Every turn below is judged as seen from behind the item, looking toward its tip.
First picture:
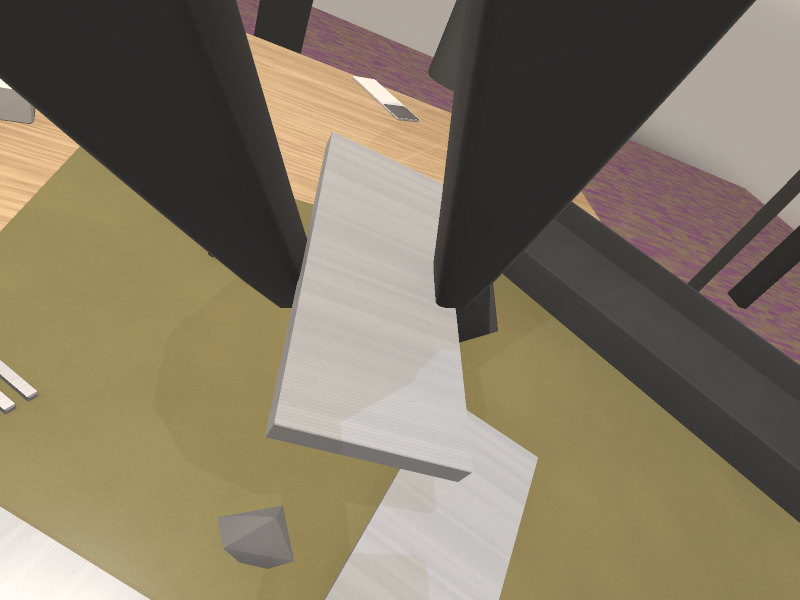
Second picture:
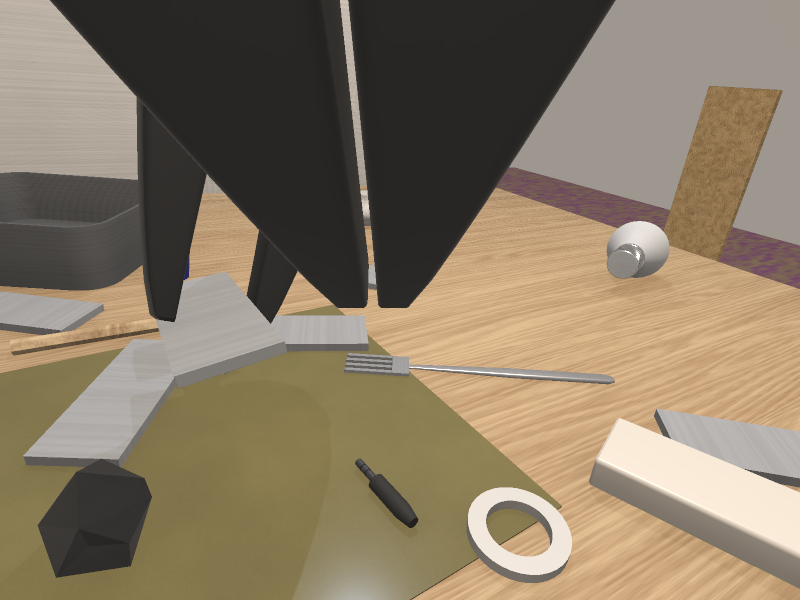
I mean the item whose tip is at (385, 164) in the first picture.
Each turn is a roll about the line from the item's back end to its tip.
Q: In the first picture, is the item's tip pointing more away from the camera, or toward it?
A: Away
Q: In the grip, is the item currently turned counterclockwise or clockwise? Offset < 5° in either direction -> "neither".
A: Clockwise
